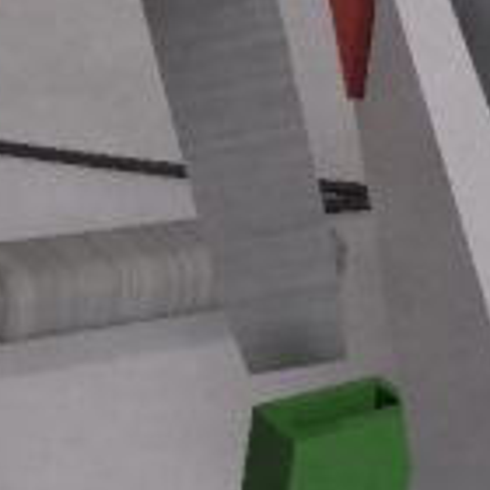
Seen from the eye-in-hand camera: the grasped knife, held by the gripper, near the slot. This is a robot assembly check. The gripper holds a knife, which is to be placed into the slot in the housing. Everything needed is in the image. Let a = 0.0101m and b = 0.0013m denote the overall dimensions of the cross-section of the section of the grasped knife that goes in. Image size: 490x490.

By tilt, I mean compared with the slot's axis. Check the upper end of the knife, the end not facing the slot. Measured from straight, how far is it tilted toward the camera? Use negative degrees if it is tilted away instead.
17°

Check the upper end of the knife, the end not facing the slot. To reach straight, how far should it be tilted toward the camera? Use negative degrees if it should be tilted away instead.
-17°

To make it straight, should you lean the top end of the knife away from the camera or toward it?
away

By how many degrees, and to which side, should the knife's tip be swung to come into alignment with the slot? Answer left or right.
16 degrees, left

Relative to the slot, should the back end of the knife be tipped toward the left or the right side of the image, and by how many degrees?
Toward the right side, 16 degrees

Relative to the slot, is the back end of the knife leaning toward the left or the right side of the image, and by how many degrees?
Toward the left side, 16 degrees

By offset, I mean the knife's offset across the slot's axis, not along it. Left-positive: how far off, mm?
4 mm

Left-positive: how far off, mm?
4 mm

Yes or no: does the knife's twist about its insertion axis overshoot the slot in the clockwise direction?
Yes
